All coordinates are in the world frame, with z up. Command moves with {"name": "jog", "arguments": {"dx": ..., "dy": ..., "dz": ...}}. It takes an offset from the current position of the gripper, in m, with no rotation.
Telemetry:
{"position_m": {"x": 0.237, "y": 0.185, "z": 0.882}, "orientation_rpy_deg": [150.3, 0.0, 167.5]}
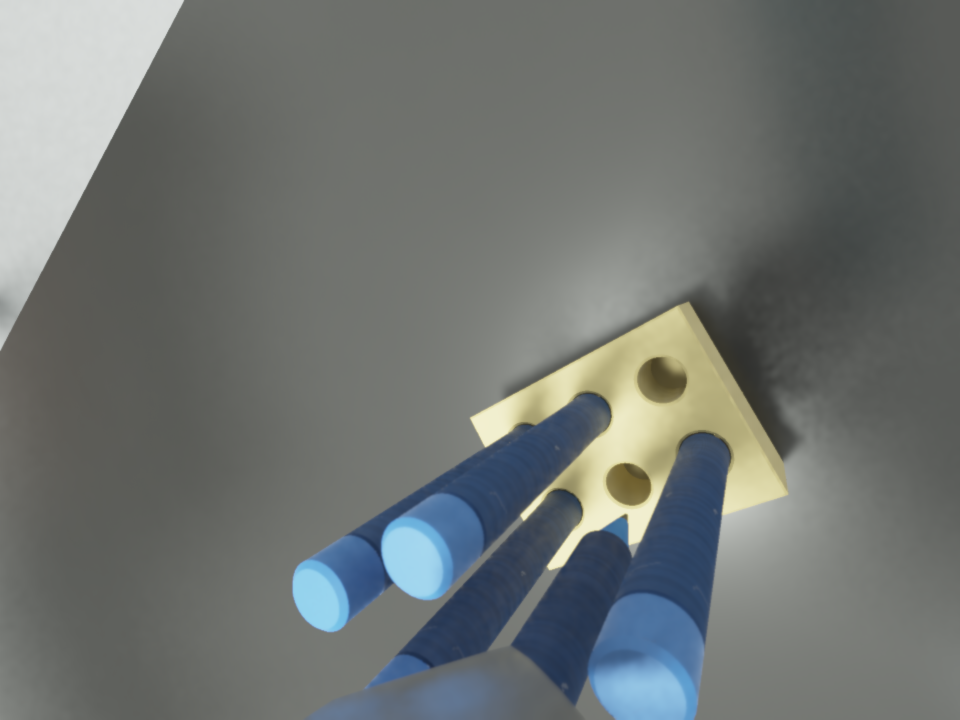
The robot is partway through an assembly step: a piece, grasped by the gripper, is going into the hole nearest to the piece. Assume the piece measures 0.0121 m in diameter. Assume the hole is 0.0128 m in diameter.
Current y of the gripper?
0.185 m
